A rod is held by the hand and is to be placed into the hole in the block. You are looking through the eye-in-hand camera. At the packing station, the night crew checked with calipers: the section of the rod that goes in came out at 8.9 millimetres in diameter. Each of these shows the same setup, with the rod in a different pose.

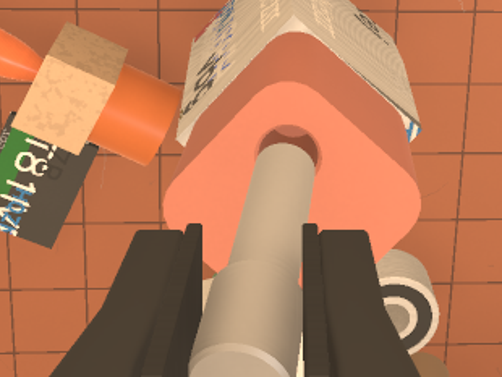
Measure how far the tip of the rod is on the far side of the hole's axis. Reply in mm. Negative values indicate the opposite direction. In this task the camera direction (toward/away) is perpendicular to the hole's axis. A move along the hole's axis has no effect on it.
-1.8
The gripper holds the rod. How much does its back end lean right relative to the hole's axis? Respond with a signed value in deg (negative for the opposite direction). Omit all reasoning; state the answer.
-3.2
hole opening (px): x=287, y=156
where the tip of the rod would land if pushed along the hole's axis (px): x=288, y=146

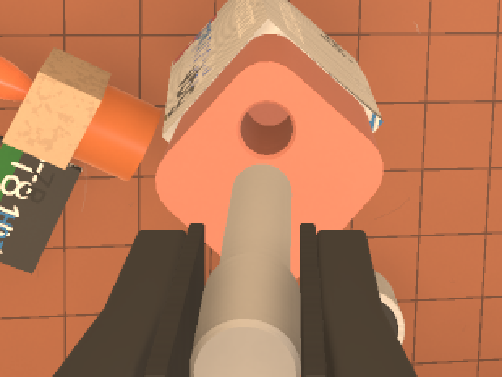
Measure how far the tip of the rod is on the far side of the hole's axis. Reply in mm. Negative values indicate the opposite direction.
1.4
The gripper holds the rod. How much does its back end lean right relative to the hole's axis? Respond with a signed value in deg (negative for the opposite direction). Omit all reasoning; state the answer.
-0.1
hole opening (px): x=266, y=130
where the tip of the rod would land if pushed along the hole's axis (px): x=266, y=137
